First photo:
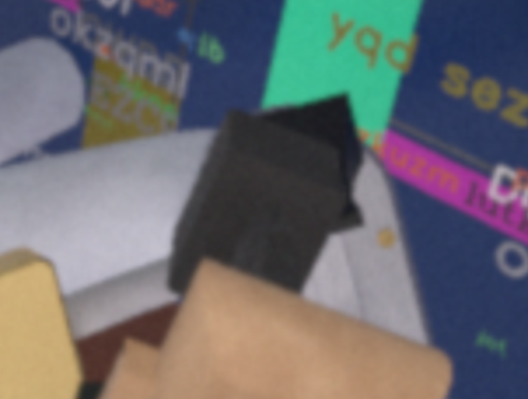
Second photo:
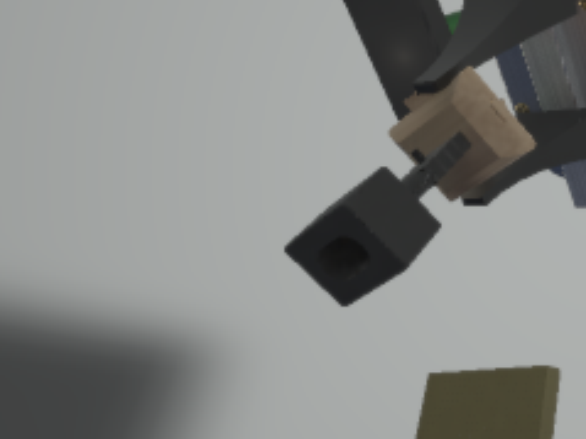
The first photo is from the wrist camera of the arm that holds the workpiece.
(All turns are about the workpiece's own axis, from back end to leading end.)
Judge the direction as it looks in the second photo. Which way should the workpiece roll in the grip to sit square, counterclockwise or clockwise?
clockwise
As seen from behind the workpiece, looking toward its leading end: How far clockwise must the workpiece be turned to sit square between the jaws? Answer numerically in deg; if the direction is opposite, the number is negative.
-24
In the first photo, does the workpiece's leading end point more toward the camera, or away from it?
away
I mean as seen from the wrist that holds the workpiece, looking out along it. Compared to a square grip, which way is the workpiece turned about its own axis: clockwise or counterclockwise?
clockwise
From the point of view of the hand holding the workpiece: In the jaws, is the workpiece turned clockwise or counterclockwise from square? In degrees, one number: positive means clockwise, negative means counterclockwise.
24
